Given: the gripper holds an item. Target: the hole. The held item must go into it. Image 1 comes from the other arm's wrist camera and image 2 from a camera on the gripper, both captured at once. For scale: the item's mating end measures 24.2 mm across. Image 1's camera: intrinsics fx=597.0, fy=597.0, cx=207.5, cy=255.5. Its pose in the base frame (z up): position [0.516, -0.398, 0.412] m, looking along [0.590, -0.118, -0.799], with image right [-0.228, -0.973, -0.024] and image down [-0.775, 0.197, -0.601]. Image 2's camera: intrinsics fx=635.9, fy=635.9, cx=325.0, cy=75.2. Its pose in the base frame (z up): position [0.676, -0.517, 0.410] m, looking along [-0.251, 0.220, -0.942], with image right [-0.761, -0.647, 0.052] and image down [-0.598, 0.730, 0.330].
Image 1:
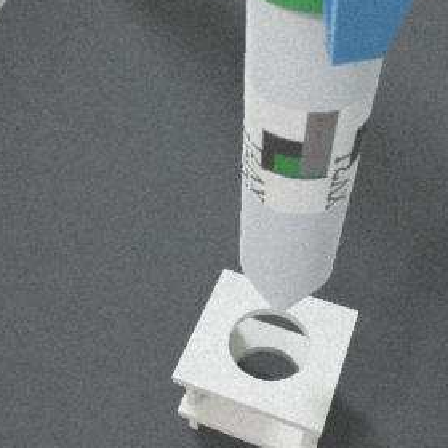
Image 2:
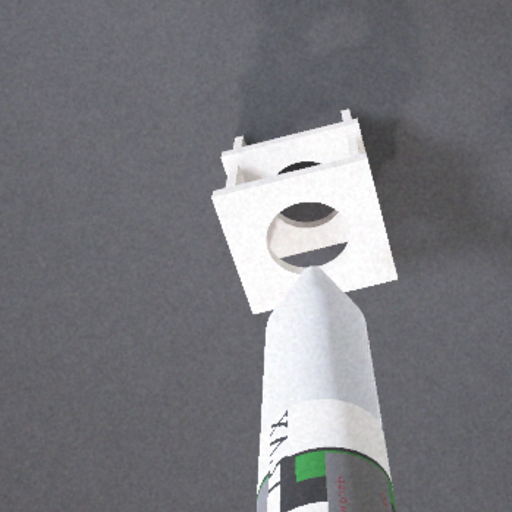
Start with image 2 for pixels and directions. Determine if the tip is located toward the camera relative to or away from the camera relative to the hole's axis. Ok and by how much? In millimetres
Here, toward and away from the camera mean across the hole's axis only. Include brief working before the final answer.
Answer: Image 2: tip at (313,275), hole at (308,239)
Image 1: tip at (280,303), hole at (269,343)
Let g be the gap along the axis, d the offset away from image 2's camera, and s the offset to the right in image 2
s ≈ 0.8 mm
In image 2 it looks 9.6 mm out along the axis: 0.56 g + 0.83 d = 9.6
In image 1 it looks 11.7 mm out along the axis: 0.48 g - 0.79 d - 0.37 s = 11.7
Solving: g = 20.9 mm, d = -2.5 mm
Answer: toward, 2.5 mm
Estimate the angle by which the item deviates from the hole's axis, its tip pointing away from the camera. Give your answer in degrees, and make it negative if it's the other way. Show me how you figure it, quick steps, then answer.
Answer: If it were straight, the item would be seen about 37° from end-on
It's seen about 37° from end-on
Its tail end leans 37 - 37 = 0°
Answer: 0
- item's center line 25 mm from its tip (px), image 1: (287,250)
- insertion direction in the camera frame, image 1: [0.02, 0.60, 0.80]
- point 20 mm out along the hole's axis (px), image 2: (310,280)
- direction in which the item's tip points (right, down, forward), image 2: [-0.05, -0.33, 0.94]
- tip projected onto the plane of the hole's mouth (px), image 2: (311,232)
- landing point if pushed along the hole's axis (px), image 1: (275,338)
